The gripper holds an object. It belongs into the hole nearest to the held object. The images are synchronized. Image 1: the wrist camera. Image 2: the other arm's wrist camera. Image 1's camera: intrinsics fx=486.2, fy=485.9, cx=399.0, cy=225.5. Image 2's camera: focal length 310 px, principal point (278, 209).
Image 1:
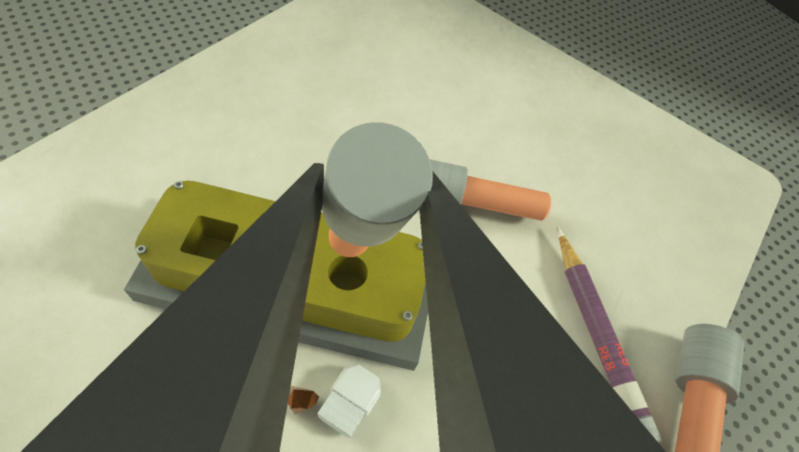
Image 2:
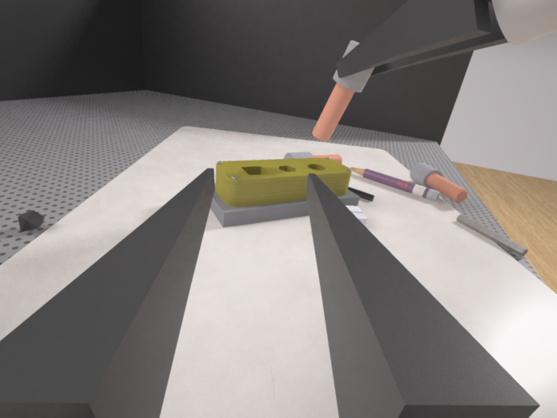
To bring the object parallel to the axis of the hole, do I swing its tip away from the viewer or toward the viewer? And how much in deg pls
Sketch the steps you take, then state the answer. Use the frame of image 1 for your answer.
Tip at (349, 237)
50 mm back along its center line: (362, 209)
If it were straight, that would be at (355, 169)
The difference has a component of 34.9 px toward the viewer
At about 2.22 px/mm, that's 34.9 / 2.22 = 15.7 mm
Its top leans asin(15.7 / 50) = 18° that way, so its tip points away from the viewer
Answer: 18° toward

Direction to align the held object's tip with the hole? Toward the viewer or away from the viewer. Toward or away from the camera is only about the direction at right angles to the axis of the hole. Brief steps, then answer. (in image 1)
Image 1: tip at (349, 237), hole at (348, 272)
Image 2: tip at (319, 137), hole at (316, 167)
Let g be the gap along the axis, d the offset away from image 1's camera, and s the offset to the right in image 1
s ≈ -0.7 mm
In image 1 it looks 15.9 mm out along the axis: 0.44 g + 0.9 d = 15.9
In image 2 it looks 30.9 mm out along the axis: 0.96 g + 0.2 d + 0.22 s = 30.9
Solving: g = 31.9 mm, d = 2.1 mm
Answer: toward
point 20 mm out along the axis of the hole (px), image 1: (349, 253)
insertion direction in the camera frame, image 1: [-0.13, 0.52, 0.84]
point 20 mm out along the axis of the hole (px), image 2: (319, 149)
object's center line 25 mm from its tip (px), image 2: (330, 116)
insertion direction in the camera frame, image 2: [-0.12, 0.89, 0.44]
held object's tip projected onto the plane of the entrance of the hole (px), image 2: (314, 166)
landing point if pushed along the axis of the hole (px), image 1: (346, 268)

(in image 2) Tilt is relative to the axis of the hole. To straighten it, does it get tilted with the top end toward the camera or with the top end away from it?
Top away

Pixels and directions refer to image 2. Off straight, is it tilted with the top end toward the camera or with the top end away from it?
Top toward
